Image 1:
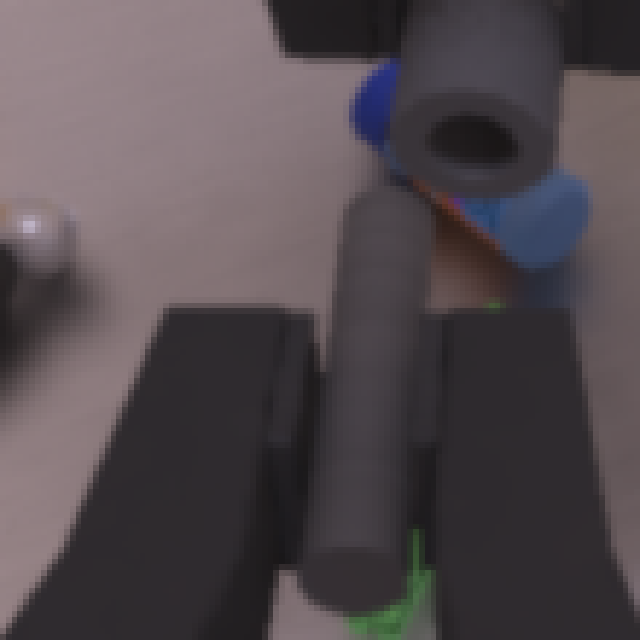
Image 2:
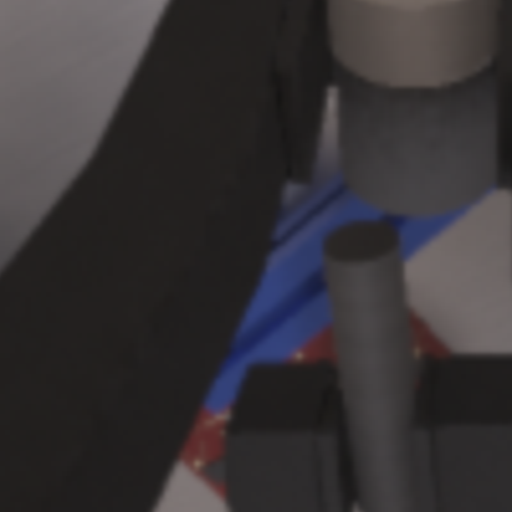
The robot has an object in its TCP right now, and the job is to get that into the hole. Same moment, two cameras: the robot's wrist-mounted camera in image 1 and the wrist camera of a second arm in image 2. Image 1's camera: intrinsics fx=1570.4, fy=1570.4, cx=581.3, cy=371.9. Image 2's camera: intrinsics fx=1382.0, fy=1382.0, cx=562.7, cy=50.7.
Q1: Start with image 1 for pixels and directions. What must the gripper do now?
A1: Tilt the object's back end 2.6° left and 11.3° farther from the camera, pivoting on its tip. Shift the object 6 mm right. Then slide it straight in.
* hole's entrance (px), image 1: (472, 148)
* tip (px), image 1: (388, 222)
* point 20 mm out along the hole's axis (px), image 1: (449, 328)
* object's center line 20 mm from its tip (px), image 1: (372, 388)
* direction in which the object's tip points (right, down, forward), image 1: [-0.03, -0.71, 0.71]
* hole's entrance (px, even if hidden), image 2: (422, 164)
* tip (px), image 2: (361, 240)
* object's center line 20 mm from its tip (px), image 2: (381, 398)
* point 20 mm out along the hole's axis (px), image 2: (427, 307)
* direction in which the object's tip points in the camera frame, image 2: [-0.04, -0.90, -0.44]
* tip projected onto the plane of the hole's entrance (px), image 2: (355, 167)
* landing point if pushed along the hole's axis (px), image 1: (401, 138)
